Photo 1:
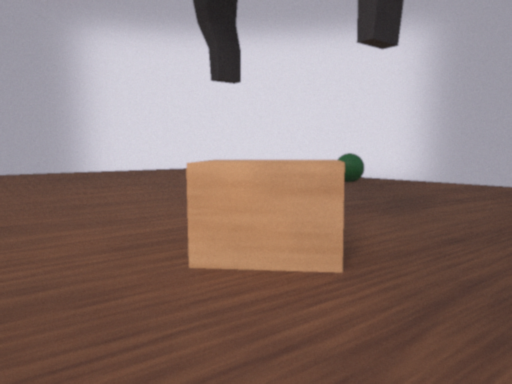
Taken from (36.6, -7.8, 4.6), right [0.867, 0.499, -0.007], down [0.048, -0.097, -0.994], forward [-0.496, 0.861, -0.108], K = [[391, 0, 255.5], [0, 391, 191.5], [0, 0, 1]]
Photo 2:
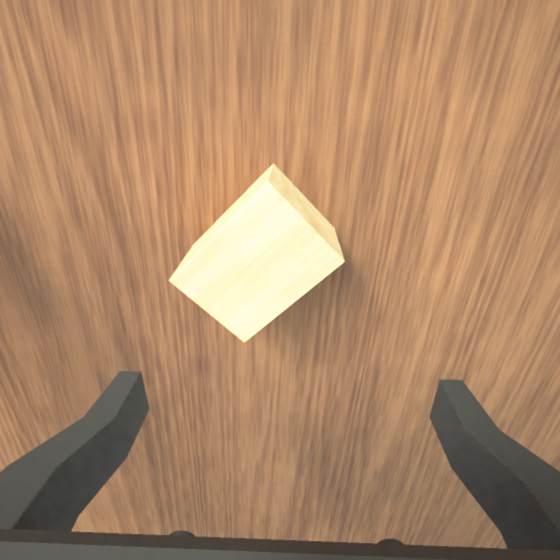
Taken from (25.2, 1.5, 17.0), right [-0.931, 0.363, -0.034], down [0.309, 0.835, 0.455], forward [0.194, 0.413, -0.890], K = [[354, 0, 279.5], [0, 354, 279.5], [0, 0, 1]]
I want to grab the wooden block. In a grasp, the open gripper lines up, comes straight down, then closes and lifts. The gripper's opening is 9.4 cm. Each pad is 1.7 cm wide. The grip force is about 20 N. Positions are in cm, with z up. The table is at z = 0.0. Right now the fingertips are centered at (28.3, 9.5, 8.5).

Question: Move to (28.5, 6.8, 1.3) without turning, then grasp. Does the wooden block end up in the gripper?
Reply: Yes

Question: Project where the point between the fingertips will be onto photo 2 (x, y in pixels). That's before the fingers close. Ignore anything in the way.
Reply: (265, 243)

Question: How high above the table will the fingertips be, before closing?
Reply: 1.3 cm

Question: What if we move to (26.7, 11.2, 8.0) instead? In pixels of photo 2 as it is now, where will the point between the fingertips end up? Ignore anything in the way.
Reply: (348, 406)

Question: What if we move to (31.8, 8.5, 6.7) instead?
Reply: (193, 363)

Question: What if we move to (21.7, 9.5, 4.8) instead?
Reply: (451, 281)

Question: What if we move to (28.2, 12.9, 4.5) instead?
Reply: (317, 382)

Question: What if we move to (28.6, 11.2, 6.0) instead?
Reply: (296, 380)

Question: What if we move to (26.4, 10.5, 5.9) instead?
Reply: (344, 350)

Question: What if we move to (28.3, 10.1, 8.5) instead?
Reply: (294, 406)

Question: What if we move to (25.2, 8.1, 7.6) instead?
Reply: (365, 319)
